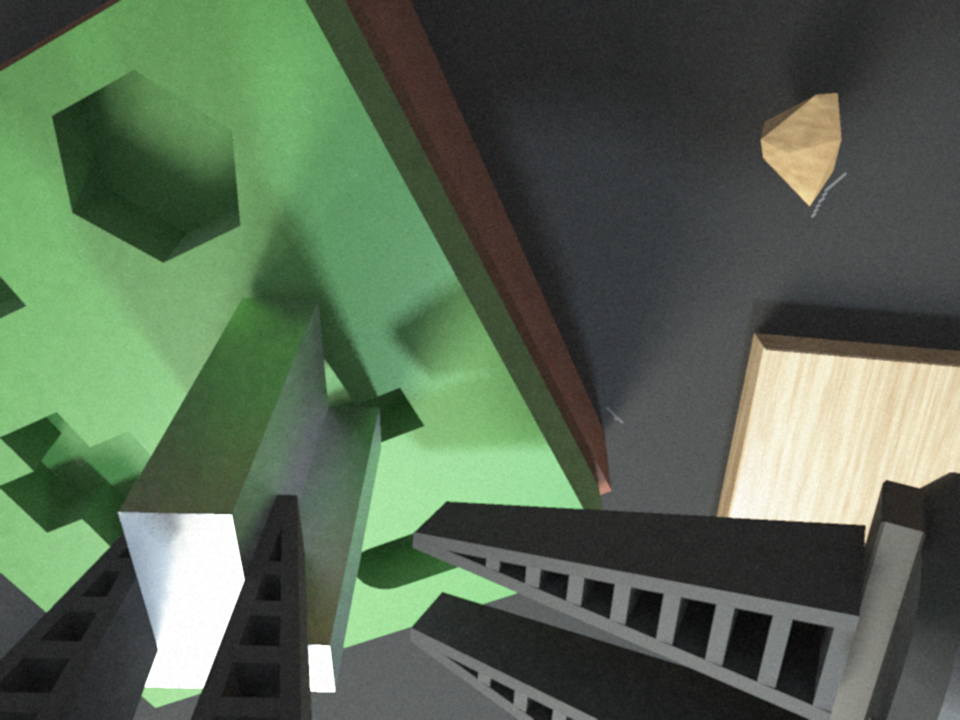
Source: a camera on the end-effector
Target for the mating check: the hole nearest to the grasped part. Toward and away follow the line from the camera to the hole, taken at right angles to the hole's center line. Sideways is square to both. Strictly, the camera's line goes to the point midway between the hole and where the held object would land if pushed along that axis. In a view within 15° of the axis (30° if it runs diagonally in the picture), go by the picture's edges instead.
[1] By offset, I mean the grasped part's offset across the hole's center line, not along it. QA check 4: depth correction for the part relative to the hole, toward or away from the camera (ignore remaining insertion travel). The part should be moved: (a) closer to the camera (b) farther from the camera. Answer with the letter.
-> b

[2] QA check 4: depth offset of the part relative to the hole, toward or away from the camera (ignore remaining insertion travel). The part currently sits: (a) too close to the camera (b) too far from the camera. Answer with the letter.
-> a

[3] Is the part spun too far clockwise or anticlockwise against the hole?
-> clockwise

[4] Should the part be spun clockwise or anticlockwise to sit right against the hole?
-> anticlockwise

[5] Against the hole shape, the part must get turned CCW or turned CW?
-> CCW

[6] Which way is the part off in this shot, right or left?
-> It's off to the left.

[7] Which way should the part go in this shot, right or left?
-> It should go right.

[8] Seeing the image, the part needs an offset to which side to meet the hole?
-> The right
